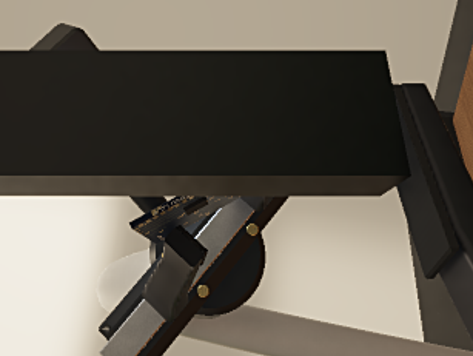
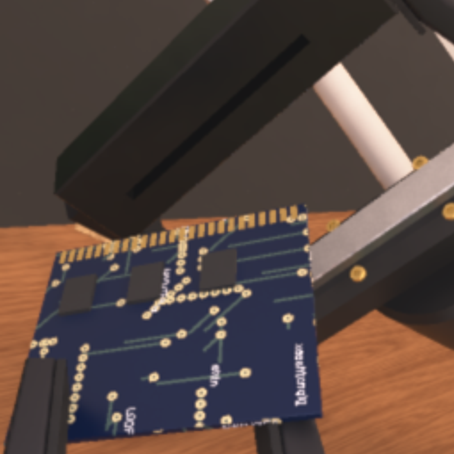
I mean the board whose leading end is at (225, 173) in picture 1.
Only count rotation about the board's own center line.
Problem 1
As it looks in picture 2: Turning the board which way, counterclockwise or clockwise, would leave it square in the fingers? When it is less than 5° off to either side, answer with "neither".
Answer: clockwise
